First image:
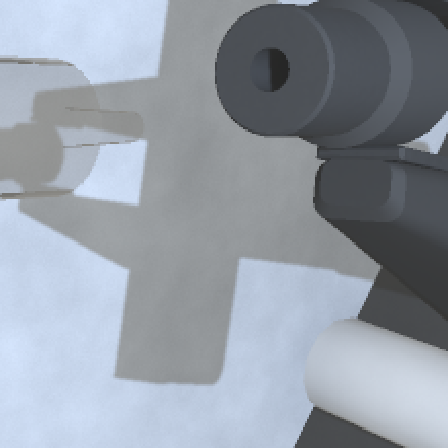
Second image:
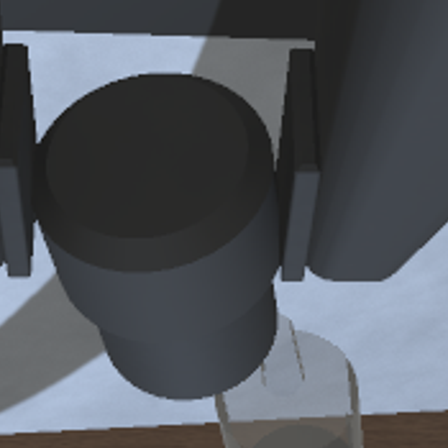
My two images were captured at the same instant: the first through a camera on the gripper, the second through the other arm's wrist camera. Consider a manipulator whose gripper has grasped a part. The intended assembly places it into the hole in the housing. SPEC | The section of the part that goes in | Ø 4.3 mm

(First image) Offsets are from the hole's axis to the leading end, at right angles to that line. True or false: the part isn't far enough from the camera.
False
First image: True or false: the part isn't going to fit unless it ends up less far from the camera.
True
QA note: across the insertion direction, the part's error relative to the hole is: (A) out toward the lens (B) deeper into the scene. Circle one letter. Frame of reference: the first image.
B
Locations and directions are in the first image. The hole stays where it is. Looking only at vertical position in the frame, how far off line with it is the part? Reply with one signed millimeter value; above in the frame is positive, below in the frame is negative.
-6.5 mm
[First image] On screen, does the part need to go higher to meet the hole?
Yes
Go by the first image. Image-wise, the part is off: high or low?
Low
